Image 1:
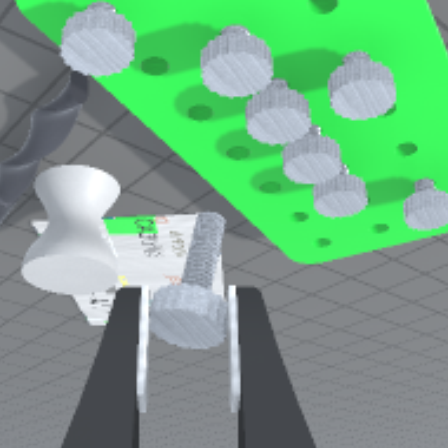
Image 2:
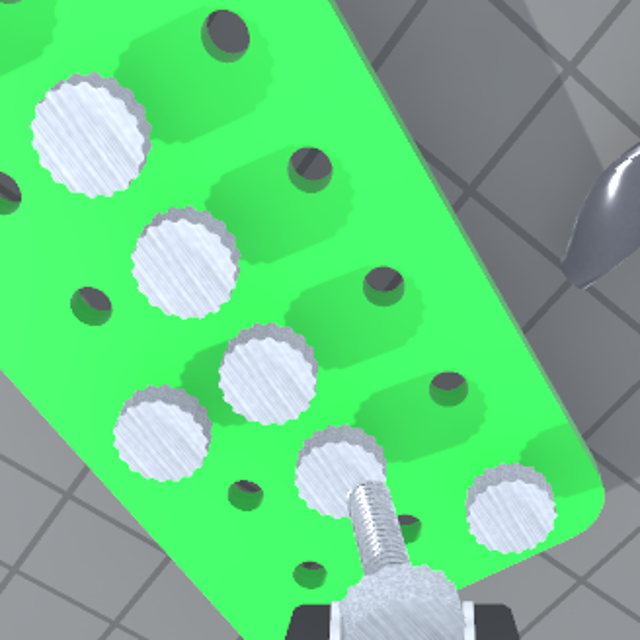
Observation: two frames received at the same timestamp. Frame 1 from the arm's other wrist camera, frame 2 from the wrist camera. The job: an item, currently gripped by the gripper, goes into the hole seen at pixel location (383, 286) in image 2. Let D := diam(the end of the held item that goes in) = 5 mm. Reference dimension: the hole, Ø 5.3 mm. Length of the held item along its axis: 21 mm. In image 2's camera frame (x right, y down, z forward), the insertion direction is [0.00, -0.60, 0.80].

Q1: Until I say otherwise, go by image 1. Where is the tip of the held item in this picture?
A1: (211,220)

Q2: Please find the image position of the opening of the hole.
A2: (200,113)

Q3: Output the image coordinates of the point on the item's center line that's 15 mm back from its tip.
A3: (193,296)

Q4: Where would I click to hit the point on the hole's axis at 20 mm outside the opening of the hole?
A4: (201,199)

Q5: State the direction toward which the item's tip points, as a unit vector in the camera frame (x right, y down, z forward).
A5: [0.20, -0.81, 0.55]

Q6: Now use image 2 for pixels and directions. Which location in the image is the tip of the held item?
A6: (367,495)

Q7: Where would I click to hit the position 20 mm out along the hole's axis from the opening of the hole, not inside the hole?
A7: (381,358)

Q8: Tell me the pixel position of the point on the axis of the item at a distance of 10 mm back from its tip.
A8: (385,560)

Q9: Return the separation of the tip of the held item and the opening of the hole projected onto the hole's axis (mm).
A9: 30.5 mm

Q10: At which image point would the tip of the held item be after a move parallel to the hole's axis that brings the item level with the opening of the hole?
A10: (373,367)

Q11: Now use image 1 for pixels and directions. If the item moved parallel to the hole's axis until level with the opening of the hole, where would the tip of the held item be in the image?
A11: (208,77)

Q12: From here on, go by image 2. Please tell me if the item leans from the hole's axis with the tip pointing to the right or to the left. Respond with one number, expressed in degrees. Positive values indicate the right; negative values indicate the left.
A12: -12

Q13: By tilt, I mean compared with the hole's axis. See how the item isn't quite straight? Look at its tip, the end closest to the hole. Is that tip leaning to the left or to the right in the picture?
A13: Left

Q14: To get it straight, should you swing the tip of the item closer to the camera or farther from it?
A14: farther

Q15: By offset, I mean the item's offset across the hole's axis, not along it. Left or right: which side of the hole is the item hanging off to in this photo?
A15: left

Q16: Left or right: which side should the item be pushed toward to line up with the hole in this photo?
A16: right

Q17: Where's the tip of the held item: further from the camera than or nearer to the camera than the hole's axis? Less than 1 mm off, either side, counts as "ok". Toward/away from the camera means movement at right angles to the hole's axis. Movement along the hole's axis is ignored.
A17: Further

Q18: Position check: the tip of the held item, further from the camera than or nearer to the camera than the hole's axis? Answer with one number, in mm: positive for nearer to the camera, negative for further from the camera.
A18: -11.1

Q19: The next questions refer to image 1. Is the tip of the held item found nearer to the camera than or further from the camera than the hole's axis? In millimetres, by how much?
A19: Nearer, 11.0 mm

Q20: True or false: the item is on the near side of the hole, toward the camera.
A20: True
